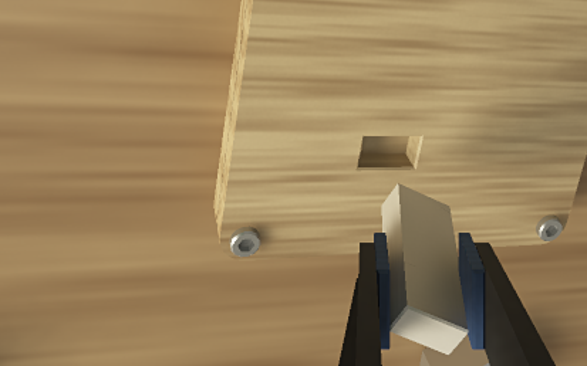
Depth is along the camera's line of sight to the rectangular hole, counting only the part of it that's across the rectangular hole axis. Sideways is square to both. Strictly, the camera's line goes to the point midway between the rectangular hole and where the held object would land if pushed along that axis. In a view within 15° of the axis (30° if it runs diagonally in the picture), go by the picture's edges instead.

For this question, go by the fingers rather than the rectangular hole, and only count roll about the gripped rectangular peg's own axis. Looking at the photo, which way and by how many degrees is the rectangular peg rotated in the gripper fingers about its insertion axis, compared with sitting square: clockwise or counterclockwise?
clockwise, 29.3°
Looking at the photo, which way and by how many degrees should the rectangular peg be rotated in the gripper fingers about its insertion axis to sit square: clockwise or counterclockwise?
counterclockwise, 29.3°
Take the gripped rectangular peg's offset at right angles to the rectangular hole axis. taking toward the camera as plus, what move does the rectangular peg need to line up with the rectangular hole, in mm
+2.4 mm
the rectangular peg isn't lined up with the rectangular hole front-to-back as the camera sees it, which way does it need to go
forward, toward the camera
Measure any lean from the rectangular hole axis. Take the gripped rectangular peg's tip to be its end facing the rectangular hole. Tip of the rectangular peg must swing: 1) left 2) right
1
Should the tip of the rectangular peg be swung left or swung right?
It should be swung left.
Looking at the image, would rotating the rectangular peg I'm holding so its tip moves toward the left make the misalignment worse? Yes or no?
No
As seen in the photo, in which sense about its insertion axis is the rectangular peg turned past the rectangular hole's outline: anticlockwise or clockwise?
clockwise
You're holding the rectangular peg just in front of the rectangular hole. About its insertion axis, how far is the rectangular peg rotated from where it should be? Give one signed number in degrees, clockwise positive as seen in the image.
+18.3°
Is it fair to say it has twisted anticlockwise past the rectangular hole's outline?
No
